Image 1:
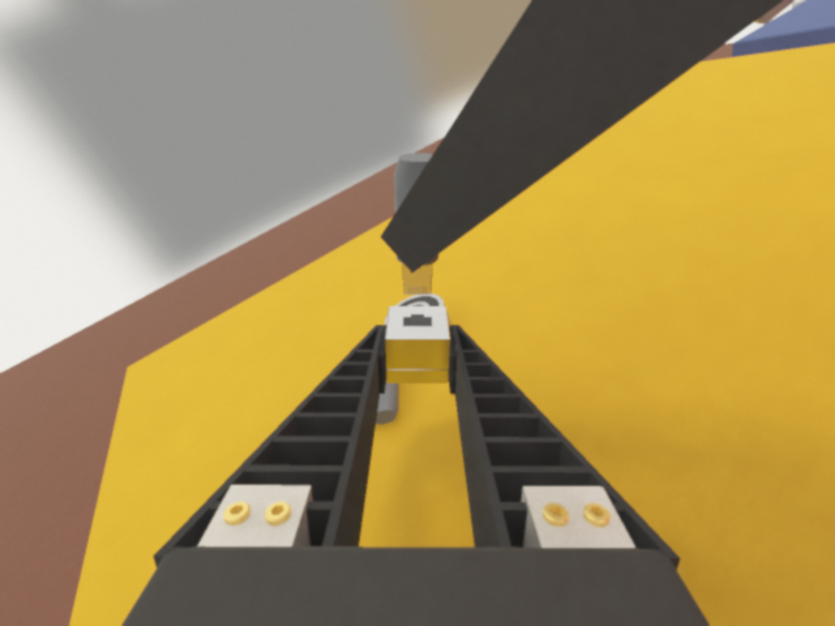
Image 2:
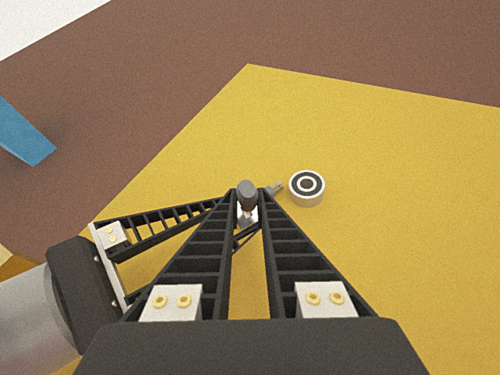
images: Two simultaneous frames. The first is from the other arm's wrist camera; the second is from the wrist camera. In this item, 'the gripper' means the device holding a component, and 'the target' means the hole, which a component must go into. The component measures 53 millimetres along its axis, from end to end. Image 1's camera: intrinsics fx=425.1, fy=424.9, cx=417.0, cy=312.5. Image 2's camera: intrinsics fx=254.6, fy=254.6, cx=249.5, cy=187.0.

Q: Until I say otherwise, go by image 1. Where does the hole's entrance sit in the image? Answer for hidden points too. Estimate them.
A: (417, 321)

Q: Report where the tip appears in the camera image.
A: (417, 290)

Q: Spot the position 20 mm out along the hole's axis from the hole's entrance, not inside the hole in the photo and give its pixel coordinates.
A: (417, 279)

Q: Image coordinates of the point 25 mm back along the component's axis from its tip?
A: (417, 234)

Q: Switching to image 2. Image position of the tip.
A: (247, 206)

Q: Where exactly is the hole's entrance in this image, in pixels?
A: (246, 211)

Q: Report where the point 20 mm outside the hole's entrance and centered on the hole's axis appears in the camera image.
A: (247, 205)

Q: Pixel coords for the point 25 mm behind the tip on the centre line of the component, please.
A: (247, 199)

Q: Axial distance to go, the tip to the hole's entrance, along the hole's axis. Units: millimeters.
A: 15.0 mm

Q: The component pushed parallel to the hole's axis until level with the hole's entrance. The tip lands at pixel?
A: (246, 210)

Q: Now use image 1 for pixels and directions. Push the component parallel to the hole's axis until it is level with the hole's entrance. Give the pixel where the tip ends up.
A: (417, 321)

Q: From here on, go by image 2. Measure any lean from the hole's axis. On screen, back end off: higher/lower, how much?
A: Lower, 2°

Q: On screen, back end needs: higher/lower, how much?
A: Higher, 2°

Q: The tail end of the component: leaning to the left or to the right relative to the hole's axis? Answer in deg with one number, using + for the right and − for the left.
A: -4

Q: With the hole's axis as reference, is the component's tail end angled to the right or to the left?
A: Left

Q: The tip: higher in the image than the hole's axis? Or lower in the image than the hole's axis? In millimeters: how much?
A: Higher, 0.1 mm

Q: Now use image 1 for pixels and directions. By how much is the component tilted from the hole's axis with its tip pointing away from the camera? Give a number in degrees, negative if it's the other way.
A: 4

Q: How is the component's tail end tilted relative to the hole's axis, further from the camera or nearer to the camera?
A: Nearer

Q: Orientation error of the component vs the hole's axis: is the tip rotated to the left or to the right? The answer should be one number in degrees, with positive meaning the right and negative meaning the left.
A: 0
